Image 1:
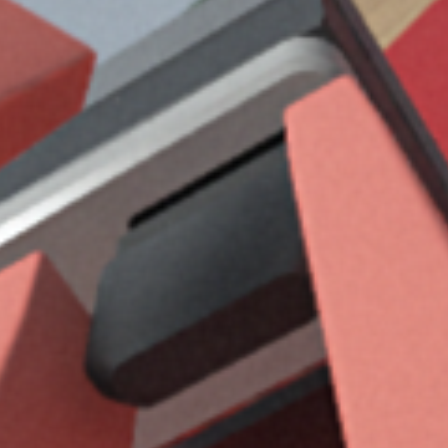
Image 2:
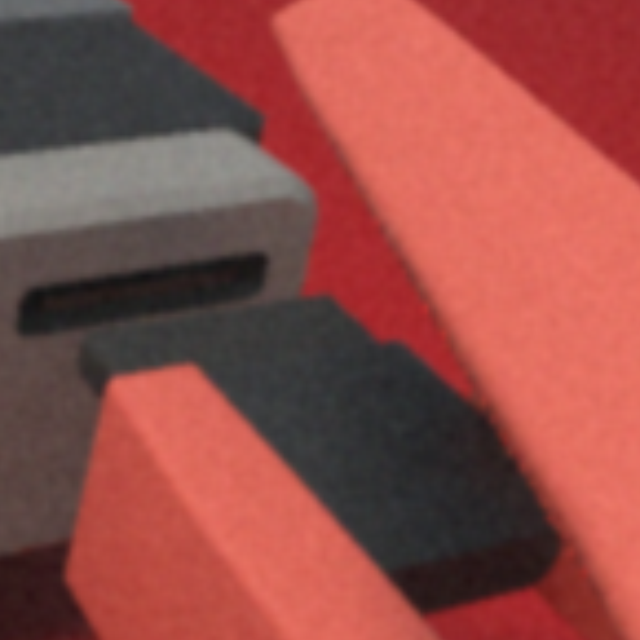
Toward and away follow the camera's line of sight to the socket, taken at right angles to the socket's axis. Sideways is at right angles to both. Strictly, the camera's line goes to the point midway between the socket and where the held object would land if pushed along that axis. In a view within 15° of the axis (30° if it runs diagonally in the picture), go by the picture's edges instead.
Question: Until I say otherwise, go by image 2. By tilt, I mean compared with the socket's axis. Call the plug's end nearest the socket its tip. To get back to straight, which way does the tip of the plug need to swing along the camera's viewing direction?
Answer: Away from the camera
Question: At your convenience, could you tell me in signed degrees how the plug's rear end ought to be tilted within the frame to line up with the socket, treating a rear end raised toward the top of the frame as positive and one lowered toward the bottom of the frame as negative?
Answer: +4°
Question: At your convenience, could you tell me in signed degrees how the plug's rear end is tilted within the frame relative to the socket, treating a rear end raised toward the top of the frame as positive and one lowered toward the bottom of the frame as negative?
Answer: -4°
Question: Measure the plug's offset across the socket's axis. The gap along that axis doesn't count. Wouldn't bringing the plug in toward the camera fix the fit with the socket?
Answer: No
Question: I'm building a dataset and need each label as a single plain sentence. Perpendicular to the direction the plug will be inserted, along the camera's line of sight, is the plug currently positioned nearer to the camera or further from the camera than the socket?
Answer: It is positioned nearer to the camera.
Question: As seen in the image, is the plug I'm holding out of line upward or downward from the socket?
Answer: upward
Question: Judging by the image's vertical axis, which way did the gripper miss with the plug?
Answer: Up
